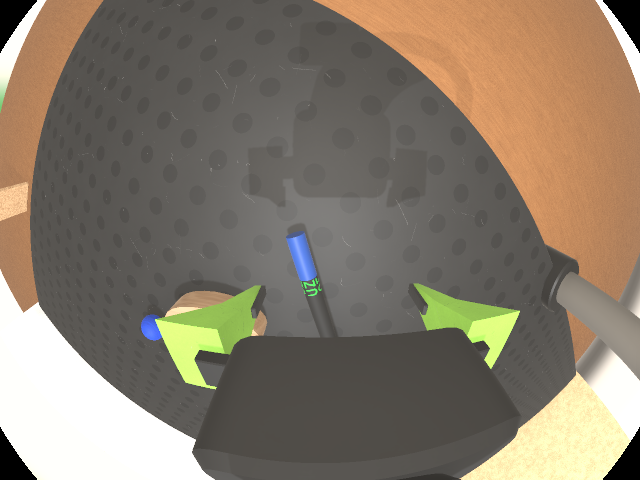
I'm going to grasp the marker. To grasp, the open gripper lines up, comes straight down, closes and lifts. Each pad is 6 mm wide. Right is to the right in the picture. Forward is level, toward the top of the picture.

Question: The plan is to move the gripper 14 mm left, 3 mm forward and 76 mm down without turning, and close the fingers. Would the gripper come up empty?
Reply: No.
